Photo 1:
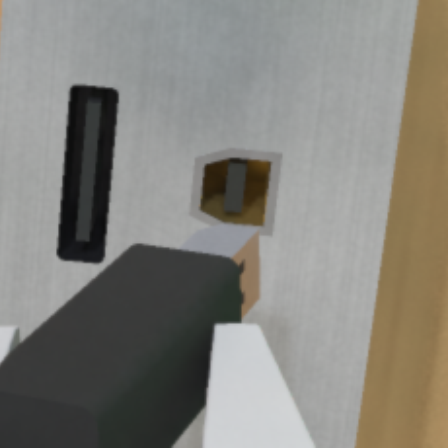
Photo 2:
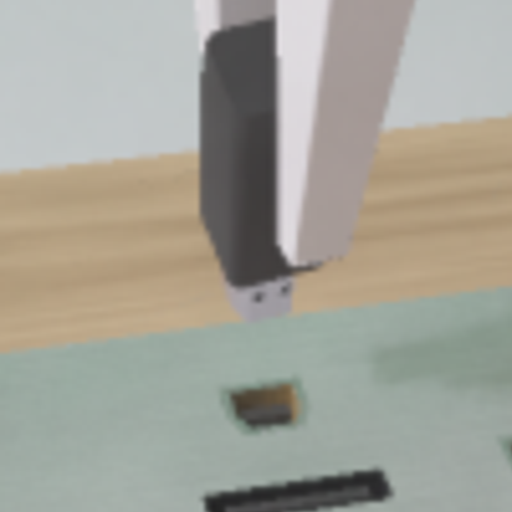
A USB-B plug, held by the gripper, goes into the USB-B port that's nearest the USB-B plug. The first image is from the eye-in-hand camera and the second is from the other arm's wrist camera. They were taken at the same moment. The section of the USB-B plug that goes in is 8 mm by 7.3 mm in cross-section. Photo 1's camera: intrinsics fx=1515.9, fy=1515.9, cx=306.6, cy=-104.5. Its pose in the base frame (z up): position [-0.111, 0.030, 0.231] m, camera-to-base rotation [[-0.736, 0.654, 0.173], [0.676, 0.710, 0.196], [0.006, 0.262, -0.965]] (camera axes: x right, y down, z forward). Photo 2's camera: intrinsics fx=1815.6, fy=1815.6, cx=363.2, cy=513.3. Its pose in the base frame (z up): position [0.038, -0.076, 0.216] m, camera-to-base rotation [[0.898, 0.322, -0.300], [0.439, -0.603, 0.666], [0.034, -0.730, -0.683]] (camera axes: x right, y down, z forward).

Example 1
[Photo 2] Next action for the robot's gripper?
Swing the USB-B plug's back end 20° further from the camera, pivoting on its leading end. Twist it 7° clockwise, as seen from its back end. Move the USB-B plug 1 mm to the right. Then push it straight in.
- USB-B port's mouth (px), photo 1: [234, 190]
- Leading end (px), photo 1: [229, 258]
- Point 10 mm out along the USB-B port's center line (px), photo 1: [231, 229]
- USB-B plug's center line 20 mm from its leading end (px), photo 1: [151, 338]
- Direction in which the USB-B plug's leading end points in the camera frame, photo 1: [0.33, -0.17, 0.93]
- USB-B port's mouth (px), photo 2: [266, 407]
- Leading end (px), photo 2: [260, 295]
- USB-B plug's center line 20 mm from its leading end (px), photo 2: [264, 198]
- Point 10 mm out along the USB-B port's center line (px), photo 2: [266, 346]
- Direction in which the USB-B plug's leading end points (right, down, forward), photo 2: [-0.08, 0.45, 0.89]
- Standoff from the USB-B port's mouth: 18 mm
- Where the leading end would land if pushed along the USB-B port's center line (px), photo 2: [260, 407]
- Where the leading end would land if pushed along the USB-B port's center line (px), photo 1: [235, 184]
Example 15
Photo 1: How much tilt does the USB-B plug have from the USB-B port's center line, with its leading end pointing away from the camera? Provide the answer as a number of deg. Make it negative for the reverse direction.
3
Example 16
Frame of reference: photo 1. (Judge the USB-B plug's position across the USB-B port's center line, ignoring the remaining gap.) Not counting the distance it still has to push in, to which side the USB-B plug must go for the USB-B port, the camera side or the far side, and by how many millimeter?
To the far side, 1 mm.
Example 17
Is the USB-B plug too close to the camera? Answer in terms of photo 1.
Yes.
